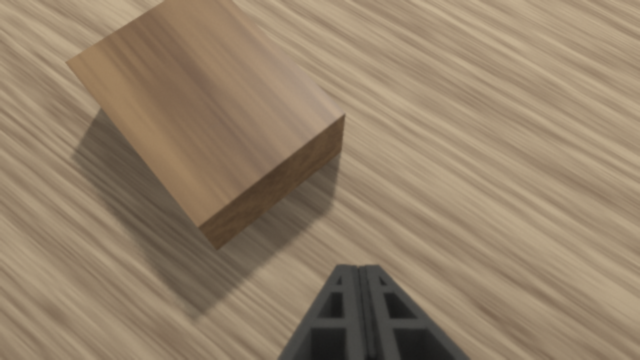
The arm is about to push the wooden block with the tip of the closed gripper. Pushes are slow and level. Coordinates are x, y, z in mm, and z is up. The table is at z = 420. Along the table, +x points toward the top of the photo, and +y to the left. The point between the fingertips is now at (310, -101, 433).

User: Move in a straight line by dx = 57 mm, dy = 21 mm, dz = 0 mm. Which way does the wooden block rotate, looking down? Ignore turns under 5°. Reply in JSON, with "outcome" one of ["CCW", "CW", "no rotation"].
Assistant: {"outcome": "CCW"}
